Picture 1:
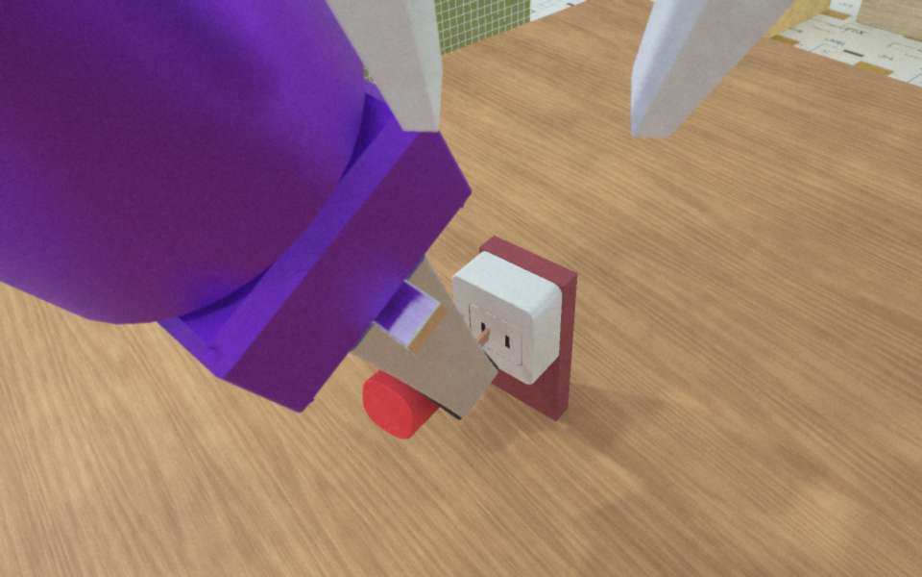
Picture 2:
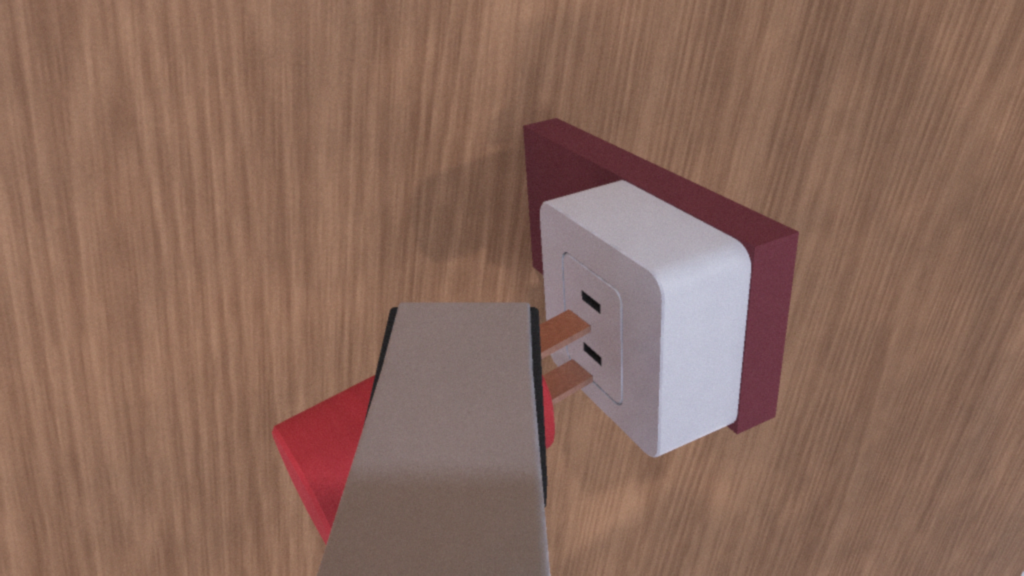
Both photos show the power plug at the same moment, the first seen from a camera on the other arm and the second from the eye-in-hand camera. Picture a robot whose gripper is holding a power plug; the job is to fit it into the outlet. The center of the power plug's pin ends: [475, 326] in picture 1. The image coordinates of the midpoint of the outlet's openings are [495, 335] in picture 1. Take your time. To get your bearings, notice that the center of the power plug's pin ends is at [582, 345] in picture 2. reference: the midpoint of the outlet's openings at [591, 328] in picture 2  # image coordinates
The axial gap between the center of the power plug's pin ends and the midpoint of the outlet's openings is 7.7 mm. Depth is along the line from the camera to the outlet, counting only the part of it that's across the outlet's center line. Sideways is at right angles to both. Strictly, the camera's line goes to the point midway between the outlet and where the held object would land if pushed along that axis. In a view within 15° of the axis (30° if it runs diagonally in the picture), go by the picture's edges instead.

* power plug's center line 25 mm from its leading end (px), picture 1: [438, 361]
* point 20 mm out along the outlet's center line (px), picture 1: [464, 364]
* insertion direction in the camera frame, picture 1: [0.64, -0.55, 0.54]
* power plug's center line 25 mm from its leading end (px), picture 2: [471, 407]
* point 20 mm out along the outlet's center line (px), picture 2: [504, 359]
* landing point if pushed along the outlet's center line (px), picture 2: [616, 332]
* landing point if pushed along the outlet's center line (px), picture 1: [487, 315]
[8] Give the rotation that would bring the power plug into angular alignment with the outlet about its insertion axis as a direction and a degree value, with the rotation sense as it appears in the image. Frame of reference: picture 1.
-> anticlockwise 6 deg
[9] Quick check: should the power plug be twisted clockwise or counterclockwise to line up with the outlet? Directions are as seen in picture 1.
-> counterclockwise
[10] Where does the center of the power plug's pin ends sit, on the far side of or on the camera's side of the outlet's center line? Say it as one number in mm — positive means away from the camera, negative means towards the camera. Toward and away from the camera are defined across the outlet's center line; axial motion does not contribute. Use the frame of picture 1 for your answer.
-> -5.6
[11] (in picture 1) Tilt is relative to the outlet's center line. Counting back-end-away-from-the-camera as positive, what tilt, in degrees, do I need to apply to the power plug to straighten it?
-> 8 degrees
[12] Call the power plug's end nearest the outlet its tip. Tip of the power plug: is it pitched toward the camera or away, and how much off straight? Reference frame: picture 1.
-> Away, 8°
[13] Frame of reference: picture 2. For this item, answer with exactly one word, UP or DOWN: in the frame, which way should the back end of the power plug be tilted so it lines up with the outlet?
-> UP
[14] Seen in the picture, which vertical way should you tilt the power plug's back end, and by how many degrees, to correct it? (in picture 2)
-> Up, 8°
